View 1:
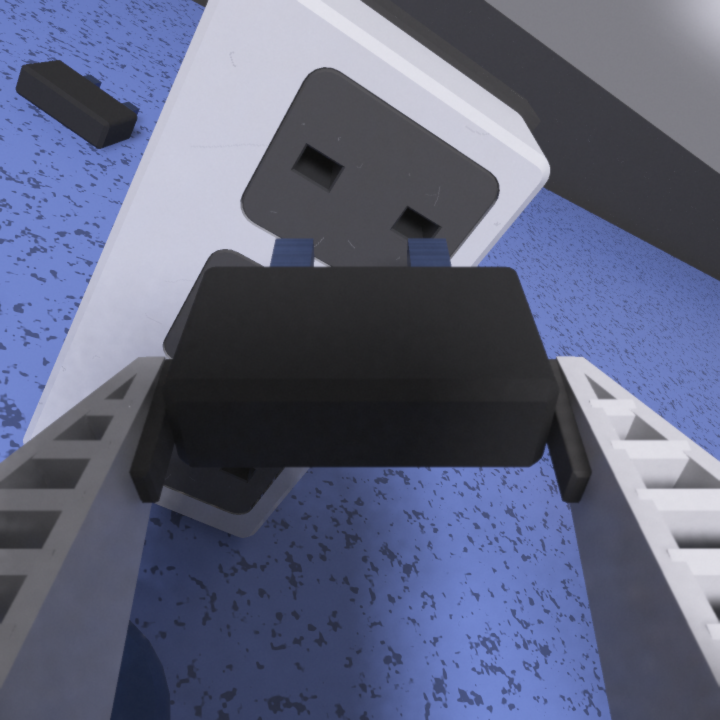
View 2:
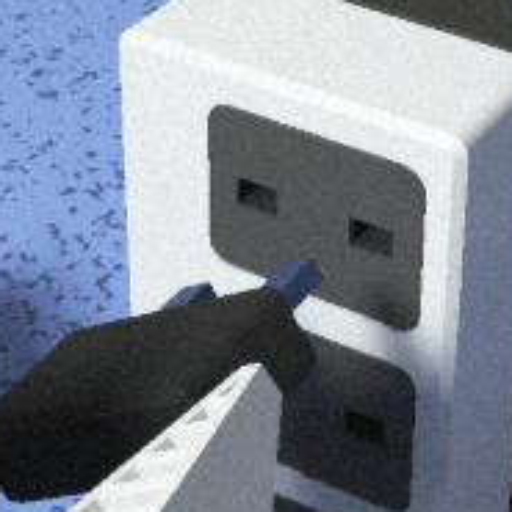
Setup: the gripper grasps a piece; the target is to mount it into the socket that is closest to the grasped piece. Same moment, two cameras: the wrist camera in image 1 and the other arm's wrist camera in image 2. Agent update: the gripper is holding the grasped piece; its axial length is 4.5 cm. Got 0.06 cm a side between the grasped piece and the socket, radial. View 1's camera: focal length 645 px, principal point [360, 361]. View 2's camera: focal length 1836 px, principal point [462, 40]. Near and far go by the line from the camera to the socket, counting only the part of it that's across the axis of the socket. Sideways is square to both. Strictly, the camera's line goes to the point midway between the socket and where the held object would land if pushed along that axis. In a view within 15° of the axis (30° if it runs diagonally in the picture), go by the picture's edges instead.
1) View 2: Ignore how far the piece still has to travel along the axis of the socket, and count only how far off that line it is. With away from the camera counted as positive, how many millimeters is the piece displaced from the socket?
1 mm

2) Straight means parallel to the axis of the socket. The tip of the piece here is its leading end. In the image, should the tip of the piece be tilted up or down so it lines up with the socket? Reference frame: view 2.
down

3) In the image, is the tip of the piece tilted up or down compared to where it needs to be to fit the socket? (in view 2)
up

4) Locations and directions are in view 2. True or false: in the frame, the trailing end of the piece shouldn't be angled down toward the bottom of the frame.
True

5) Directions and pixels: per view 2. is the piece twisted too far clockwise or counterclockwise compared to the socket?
counterclockwise

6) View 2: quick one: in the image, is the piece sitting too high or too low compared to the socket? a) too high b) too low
b

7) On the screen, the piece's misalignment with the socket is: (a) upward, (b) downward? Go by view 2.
(b) downward
